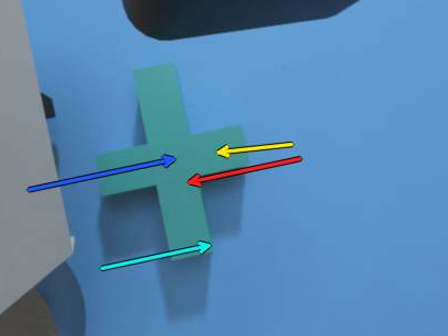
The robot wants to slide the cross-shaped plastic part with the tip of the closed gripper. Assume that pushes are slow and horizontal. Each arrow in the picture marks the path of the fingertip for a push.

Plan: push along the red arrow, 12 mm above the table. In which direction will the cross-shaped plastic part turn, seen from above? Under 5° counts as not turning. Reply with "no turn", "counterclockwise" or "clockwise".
clockwise
